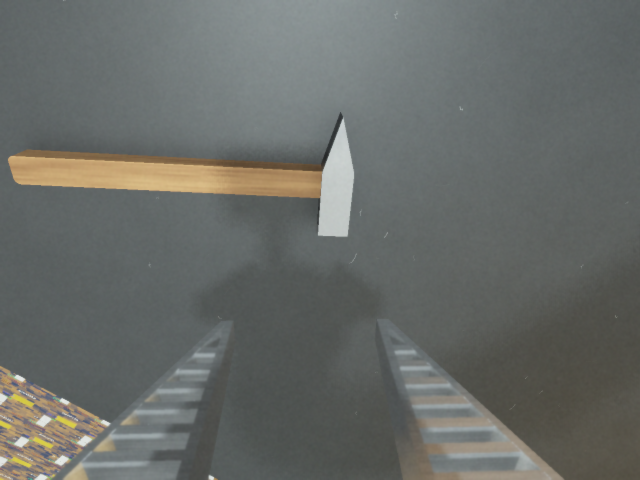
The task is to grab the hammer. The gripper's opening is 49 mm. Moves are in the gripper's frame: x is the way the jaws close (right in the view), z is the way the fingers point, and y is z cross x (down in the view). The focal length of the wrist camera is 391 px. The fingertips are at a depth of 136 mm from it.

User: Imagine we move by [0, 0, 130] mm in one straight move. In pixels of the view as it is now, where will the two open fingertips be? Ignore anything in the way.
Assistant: [266, 194] and [343, 194]

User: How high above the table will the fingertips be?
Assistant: 29 mm

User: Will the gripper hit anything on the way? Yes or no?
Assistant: No
